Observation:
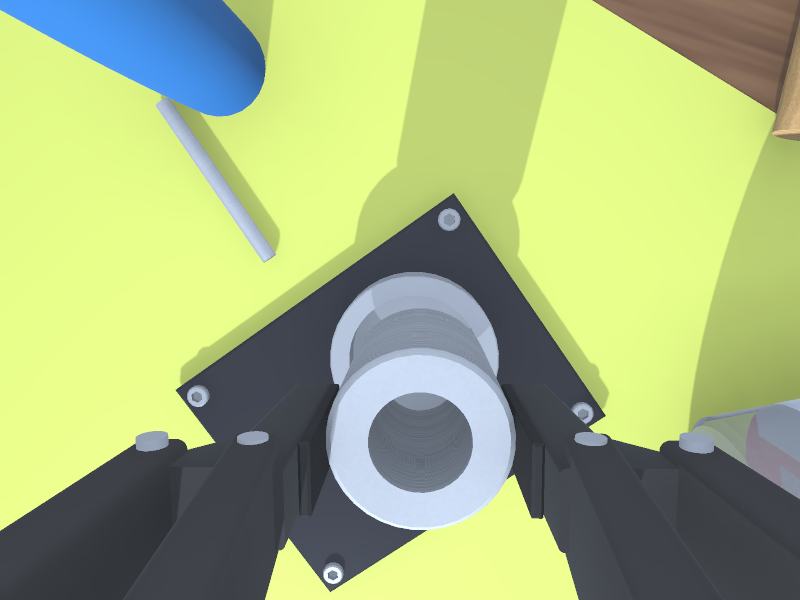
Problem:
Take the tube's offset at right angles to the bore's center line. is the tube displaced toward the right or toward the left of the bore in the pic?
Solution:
toward the right

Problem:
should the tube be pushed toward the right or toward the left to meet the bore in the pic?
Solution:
toward the left

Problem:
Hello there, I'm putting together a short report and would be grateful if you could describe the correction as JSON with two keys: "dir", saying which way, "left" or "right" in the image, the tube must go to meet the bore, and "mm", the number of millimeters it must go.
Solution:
{"dir": "left", "mm": 1.6}

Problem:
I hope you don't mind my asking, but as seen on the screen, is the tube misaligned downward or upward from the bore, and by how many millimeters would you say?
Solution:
Downward, 1.3 mm

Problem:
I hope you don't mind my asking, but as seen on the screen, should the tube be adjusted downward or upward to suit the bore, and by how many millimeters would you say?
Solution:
Upward, 1.3 mm
